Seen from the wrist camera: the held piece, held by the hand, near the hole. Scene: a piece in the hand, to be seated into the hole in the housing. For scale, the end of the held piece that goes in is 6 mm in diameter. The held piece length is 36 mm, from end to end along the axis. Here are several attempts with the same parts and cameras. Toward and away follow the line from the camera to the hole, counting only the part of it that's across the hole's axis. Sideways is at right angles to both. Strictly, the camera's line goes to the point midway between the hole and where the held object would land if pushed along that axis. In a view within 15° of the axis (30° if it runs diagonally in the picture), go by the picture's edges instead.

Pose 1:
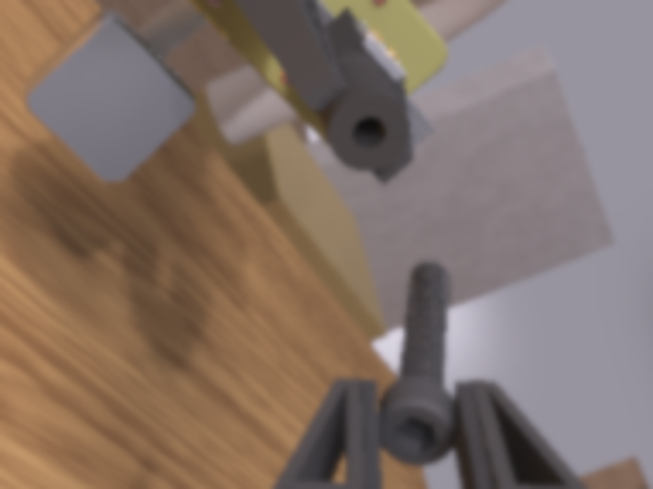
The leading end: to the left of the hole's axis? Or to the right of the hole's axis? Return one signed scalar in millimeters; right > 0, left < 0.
-1

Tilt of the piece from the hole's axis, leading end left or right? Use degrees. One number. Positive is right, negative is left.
15
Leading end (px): (430, 277)

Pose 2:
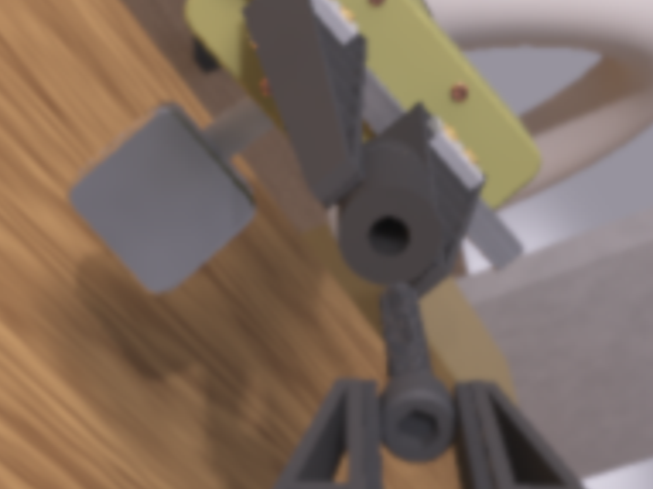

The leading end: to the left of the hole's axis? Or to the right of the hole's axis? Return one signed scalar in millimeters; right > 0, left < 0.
0

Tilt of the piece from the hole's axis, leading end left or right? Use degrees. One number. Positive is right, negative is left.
0

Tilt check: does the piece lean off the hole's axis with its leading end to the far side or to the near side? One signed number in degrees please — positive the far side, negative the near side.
0
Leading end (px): (399, 300)

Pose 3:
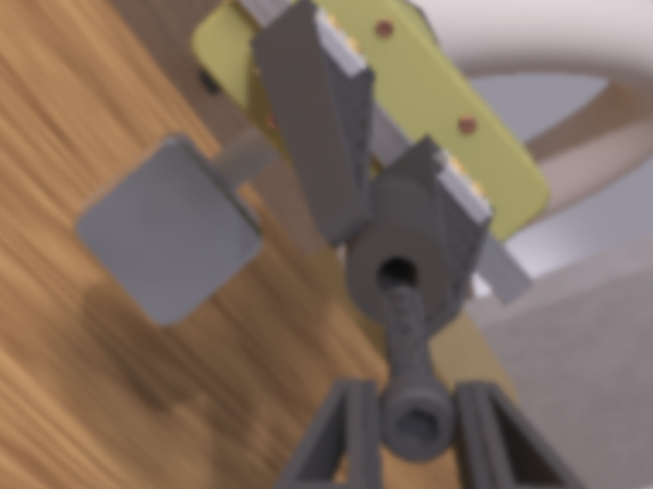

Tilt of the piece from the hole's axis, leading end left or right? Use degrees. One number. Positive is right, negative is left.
0

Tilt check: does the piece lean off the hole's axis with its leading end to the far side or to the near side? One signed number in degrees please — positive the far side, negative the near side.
0
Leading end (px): (402, 304)

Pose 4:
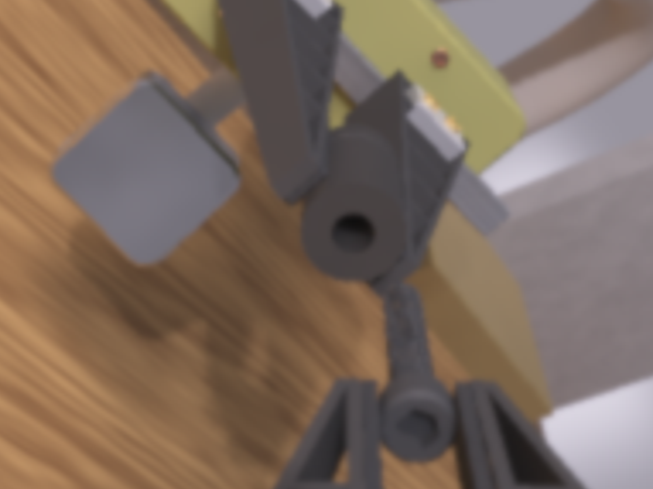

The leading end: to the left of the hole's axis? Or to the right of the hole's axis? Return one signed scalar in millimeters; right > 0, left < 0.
7

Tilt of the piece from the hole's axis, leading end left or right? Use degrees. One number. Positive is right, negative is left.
0

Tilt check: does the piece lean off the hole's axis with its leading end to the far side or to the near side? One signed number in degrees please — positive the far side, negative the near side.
4
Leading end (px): (402, 300)

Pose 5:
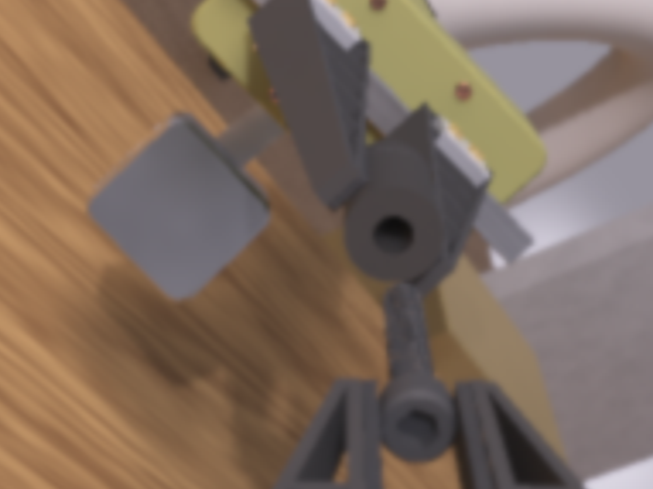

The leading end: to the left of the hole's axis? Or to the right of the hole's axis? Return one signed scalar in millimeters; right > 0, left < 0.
0

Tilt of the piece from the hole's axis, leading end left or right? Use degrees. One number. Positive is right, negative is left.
0

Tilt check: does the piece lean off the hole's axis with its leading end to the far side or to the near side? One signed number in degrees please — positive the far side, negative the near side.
0
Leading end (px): (402, 300)

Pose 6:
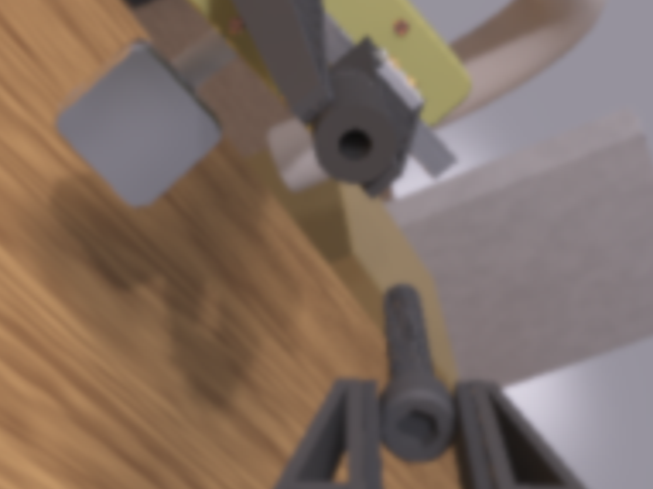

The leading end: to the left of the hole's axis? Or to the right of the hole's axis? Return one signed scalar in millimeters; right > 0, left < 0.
1

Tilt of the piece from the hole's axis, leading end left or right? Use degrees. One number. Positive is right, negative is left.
3

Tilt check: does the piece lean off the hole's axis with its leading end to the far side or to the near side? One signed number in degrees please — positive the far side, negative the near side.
5
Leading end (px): (402, 300)

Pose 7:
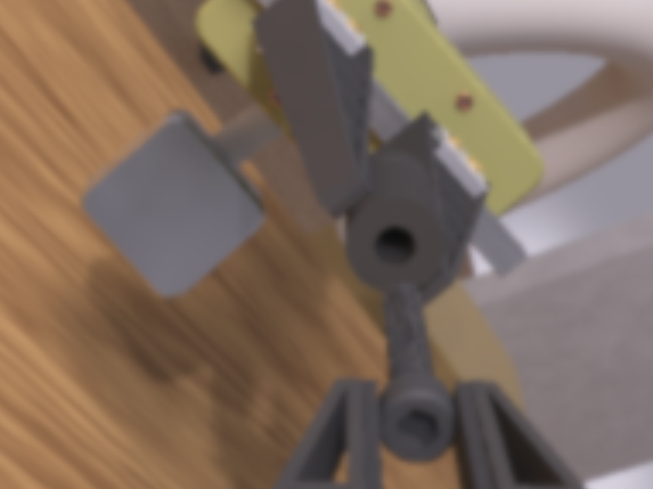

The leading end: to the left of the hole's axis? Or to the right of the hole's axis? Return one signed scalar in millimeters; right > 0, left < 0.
0

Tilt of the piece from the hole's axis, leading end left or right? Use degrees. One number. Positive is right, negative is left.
0

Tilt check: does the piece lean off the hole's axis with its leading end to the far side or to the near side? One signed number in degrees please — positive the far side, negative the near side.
0
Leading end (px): (402, 300)

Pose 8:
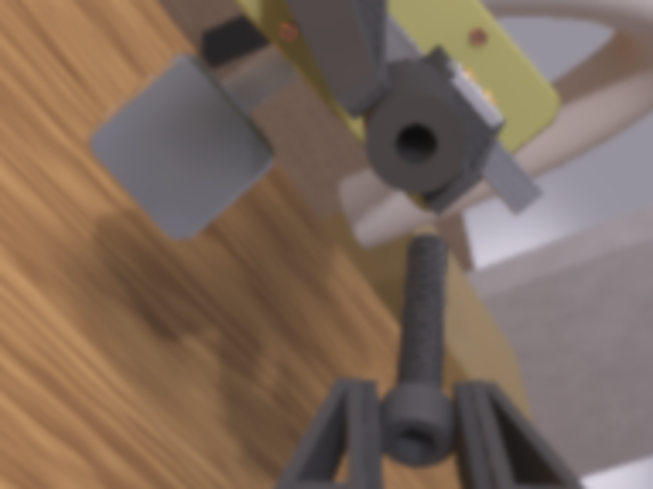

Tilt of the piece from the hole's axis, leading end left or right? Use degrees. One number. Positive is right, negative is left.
10

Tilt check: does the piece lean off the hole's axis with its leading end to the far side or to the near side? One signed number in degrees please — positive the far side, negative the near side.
-16
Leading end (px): (427, 247)
